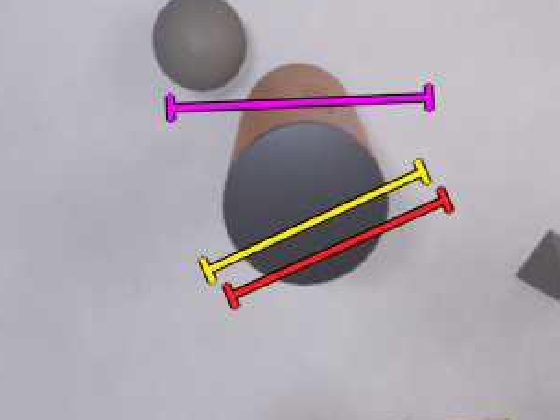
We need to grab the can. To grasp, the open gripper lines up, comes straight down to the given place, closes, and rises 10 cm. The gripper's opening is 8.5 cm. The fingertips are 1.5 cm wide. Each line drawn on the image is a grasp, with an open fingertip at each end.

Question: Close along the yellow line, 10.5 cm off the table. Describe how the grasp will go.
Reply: It's held firmly, and lifts cleanly.
